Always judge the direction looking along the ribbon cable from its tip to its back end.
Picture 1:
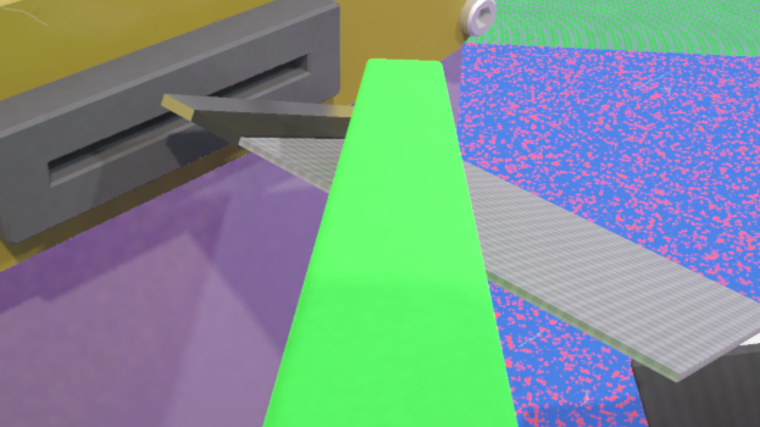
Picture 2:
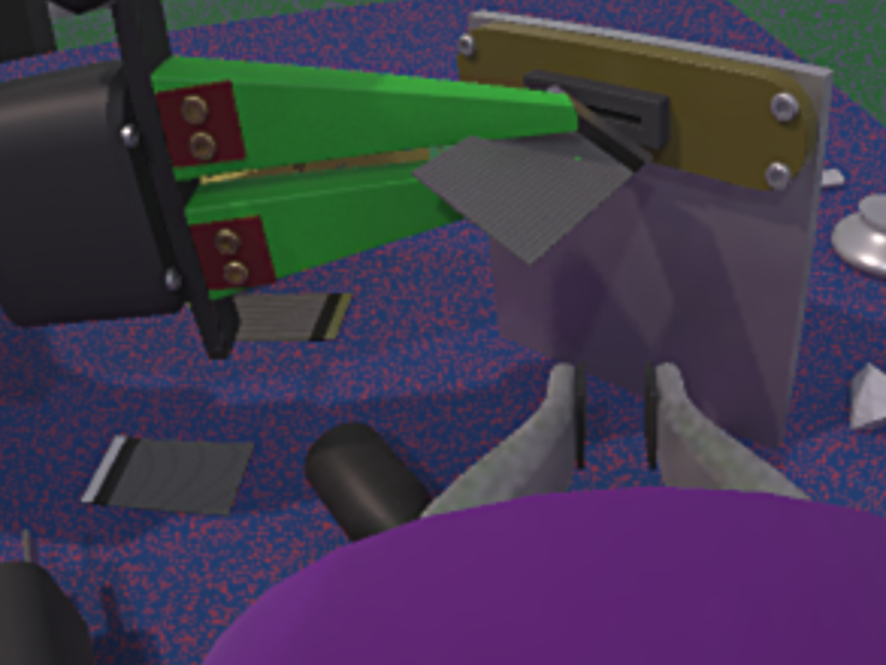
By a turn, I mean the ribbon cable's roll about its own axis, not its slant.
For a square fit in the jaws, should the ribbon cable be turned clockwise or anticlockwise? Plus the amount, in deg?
Clockwise, 27.4°
